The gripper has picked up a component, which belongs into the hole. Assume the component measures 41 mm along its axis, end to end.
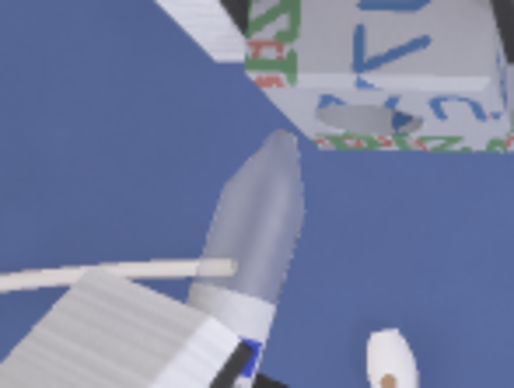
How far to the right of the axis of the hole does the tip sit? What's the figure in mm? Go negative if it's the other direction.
-9.2
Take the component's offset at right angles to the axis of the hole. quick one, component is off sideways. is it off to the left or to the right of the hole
to the left
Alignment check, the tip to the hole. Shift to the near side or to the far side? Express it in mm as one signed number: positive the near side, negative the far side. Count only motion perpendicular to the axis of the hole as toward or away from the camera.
6.5
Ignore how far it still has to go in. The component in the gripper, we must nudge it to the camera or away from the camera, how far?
To the camera, 6.5 mm.
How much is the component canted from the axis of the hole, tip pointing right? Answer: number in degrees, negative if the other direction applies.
13
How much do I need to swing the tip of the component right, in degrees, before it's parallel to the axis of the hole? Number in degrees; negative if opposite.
-13
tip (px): (286, 133)
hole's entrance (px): (369, 122)
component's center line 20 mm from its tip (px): (235, 293)
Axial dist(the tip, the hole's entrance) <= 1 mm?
yes
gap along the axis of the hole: 0.4 mm
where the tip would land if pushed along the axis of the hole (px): (286, 130)
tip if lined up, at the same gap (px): (369, 125)
